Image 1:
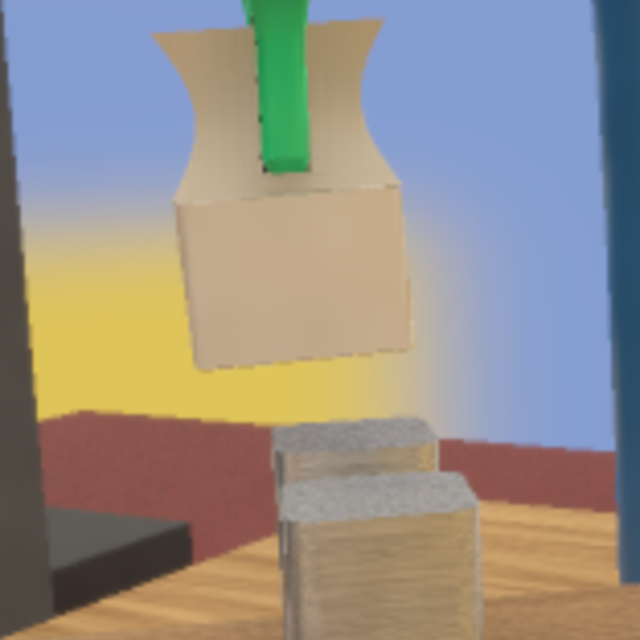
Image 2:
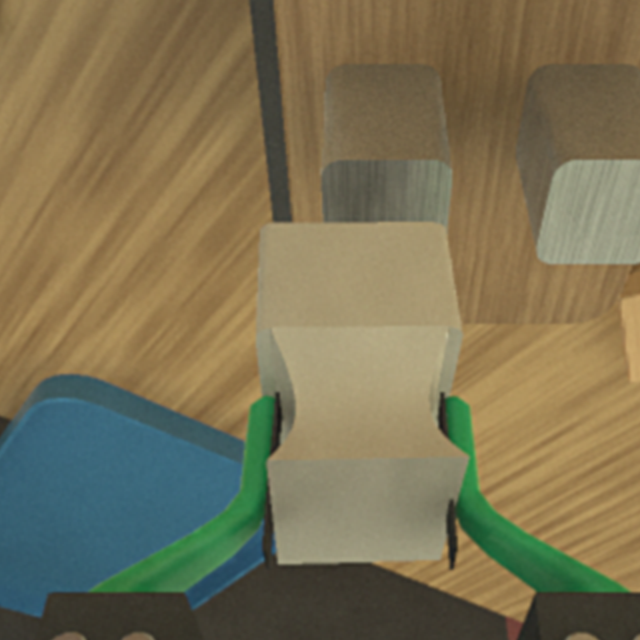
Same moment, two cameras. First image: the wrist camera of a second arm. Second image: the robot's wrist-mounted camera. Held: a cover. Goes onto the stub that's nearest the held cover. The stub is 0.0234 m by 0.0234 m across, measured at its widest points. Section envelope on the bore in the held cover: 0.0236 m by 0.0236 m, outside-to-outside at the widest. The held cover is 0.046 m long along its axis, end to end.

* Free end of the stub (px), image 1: (353, 434)
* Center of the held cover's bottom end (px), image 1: (305, 341)
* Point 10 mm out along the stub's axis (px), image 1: (349, 367)
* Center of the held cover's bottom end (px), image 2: (351, 288)
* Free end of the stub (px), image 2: (385, 215)
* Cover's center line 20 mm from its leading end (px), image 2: (355, 375)
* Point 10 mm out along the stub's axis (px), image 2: (386, 250)
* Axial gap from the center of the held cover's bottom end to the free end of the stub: 13.4 mm
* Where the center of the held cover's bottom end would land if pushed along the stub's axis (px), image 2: (351, 240)
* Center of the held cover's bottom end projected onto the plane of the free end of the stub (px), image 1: (310, 429)

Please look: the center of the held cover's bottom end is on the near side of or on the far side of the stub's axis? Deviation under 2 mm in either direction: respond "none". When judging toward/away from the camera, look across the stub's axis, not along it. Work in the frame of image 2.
Far side

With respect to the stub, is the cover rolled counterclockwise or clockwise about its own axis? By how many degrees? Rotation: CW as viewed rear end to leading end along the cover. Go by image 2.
2 degrees clockwise

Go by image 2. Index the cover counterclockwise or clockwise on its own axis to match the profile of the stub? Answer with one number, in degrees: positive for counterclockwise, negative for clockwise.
2

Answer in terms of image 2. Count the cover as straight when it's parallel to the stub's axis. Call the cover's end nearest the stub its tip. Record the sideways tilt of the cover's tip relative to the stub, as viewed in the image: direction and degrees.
Left, 3°

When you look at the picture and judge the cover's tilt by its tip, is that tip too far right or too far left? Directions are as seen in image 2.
The tip is too far left.

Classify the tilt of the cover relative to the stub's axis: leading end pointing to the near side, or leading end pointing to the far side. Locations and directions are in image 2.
Near side

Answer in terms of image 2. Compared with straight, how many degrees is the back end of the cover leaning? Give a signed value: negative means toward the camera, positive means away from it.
+3°

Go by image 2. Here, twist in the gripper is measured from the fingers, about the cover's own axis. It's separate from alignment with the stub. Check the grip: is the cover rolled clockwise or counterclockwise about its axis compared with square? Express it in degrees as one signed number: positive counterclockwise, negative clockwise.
-2

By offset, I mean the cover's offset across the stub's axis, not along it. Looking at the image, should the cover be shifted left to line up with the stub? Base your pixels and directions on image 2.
No
